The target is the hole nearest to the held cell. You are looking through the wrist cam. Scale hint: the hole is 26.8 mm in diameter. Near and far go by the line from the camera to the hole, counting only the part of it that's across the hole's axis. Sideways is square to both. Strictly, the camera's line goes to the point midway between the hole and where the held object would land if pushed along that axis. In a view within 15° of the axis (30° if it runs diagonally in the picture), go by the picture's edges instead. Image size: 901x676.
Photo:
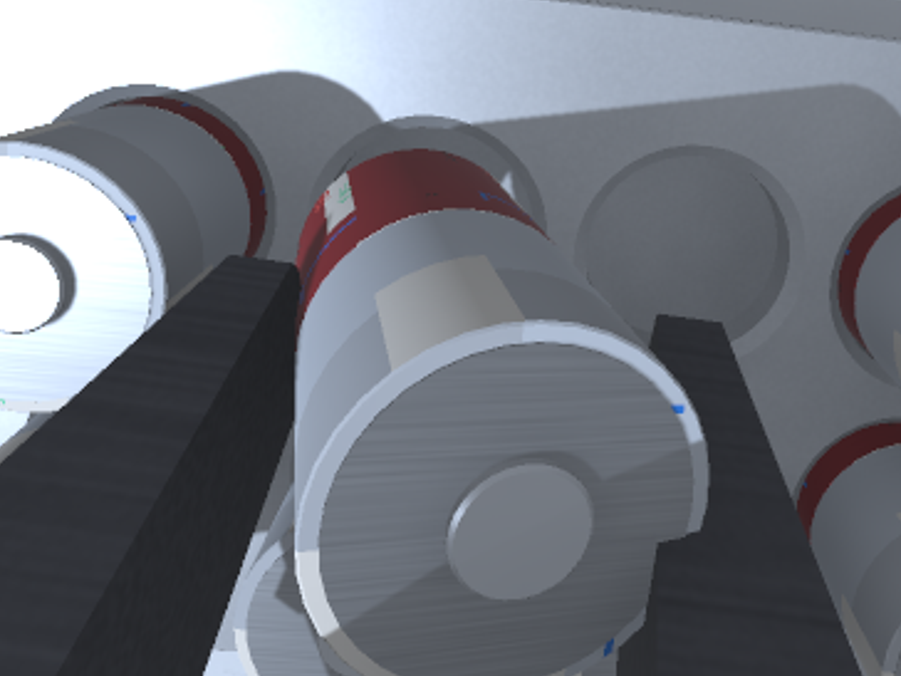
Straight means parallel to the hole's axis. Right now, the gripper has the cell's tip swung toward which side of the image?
Left
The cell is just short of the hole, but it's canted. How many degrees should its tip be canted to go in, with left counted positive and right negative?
-14°
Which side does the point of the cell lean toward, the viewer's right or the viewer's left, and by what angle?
The viewer's left, 14°
